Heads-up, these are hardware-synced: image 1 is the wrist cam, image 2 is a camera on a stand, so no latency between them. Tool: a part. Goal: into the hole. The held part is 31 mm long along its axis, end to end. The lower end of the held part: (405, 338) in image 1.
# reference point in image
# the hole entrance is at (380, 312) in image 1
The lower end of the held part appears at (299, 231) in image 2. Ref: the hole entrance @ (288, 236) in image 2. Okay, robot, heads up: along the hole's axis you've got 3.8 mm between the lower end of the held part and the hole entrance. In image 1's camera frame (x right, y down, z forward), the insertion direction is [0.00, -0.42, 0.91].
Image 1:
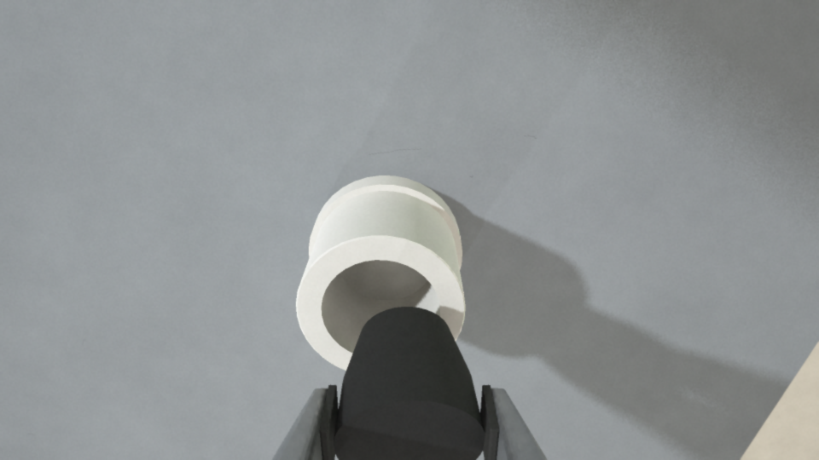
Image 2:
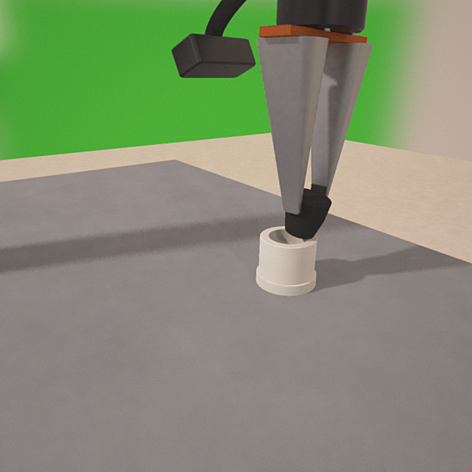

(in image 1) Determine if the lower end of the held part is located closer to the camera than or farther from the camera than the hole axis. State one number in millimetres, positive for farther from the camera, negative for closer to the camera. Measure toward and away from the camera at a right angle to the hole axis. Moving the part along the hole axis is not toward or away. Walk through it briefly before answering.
Image 1: leading end at (405, 338), hole at (380, 312)
Image 2: leading end at (299, 231), hole at (288, 236)
Let g be the gap along the axis, d the offset away from image 1's camera, and s the offset to the right in image 1
s ≈ 6.9 mm
In image 1 it looks 6.3 mm out along the axis: 0.56 g + 0.83 d - 0.04 s = 6.3
In image 2 it looks 4.4 mm out along the axis: 0.93 g - 0.22 d + 0.31 s = 4.4
Solving: g = 3.7 mm, d = 5.4 mm
Final answer: +5.4
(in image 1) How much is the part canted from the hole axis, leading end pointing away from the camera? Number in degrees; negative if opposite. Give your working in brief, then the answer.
Leading end at (405, 338)
30 mm back along its center line: (409, 443)
If it were straight, that would be at (404, 423)
The difference has a component of 22.1 px farther from the camera
At about 3.42 px/mm, that's 22.1 / 3.42 = 6.5 mm
Its tail end leans asin(6.5 / 30) = 13° that way, so its leading end points closer to the camera
Final answer: -13
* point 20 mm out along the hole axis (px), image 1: (376, 360)
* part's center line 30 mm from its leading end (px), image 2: (310, 197)
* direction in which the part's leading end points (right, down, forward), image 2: [-0.21, 0.86, 0.46]
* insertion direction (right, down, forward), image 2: [-0.02, 0.93, 0.36]
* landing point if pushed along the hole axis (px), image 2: (299, 235)
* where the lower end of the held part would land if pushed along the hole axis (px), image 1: (405, 329)
